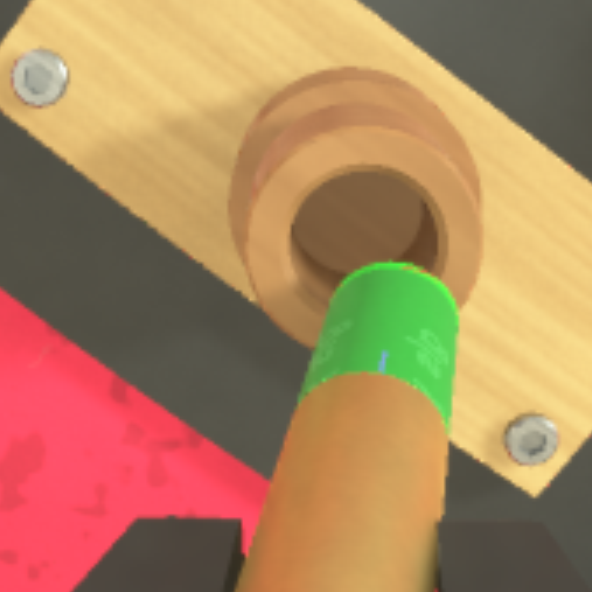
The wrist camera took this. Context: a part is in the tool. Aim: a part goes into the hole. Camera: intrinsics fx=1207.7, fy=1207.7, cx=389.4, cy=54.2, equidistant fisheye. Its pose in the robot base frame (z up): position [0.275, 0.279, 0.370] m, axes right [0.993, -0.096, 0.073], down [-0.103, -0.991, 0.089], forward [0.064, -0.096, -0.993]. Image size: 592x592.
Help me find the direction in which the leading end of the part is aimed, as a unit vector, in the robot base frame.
[0.17, 0.11, -0.98]
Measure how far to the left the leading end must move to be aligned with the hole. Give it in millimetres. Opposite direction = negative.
0.9
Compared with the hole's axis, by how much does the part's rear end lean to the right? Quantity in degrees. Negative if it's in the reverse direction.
-11
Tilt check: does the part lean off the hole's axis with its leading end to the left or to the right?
Right
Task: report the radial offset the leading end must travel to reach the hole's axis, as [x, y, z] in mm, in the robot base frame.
[-1.7, 6.1, 0.0]
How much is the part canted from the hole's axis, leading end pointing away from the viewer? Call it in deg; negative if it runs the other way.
-5
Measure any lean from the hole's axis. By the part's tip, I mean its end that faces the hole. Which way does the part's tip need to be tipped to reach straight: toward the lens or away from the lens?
Away from the lens, by 5°.
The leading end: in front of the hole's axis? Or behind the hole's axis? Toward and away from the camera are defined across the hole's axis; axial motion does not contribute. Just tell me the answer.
Behind
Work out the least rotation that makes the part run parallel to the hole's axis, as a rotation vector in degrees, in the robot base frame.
[-7, 10, 0]
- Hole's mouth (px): [364, 246]
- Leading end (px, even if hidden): [393, 320]
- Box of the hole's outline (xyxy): [288, 172, 439, 318]
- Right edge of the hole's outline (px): [437, 229]
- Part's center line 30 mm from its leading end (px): [348, 536]
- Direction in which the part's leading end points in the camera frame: [0.09, -0.22, 0.97]
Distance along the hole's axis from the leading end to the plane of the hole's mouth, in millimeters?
Can't tell exactly when looking along the axis: roughly 0 to 7 mm. A look from the side would help.
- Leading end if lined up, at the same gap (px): [364, 250]
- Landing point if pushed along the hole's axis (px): [392, 316]
